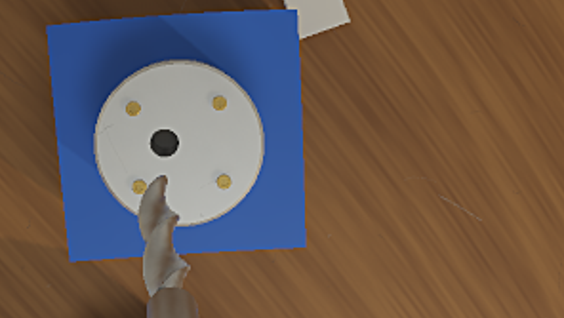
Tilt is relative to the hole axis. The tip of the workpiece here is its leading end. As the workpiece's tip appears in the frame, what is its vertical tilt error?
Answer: Tip tilted up

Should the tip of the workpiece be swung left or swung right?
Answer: It should be swung right.
